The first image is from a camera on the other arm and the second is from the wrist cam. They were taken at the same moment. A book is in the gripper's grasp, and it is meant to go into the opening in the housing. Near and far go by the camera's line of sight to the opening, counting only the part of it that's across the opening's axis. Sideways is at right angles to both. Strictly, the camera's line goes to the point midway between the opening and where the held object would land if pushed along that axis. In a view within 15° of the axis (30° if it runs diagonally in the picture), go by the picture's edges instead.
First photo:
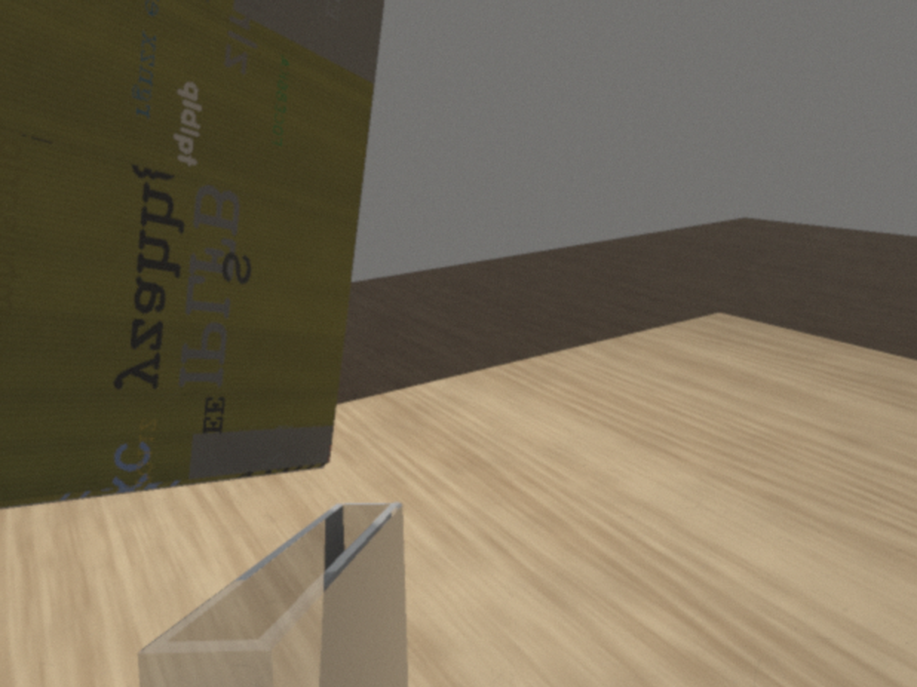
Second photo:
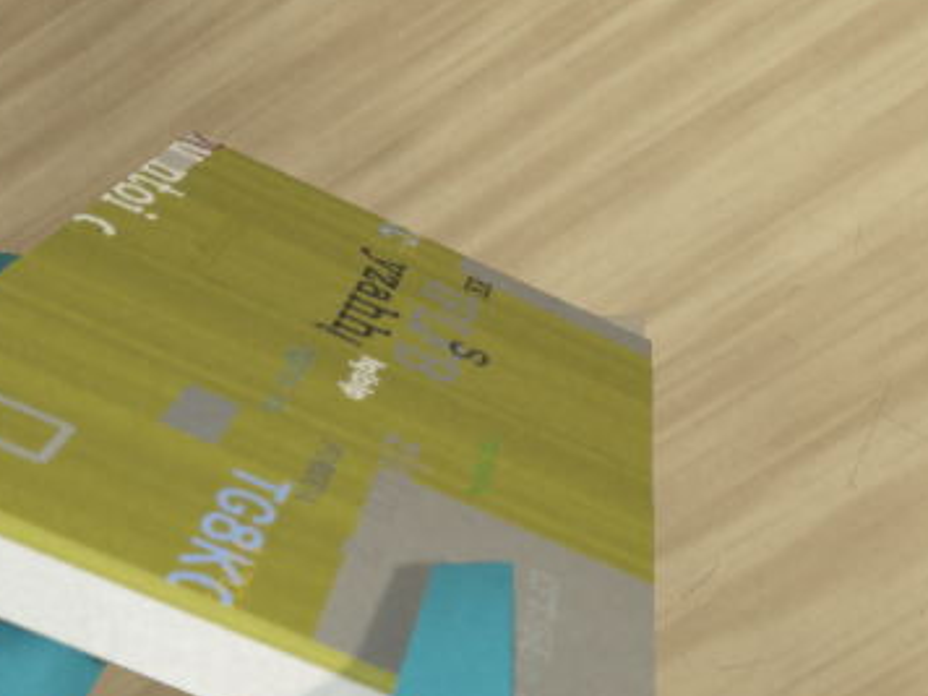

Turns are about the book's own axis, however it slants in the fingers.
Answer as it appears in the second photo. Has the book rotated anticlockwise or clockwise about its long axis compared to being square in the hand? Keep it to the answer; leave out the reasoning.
clockwise

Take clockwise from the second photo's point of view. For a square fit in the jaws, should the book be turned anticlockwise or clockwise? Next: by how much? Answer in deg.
28 degrees anticlockwise

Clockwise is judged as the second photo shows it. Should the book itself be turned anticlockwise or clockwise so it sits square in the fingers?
anticlockwise
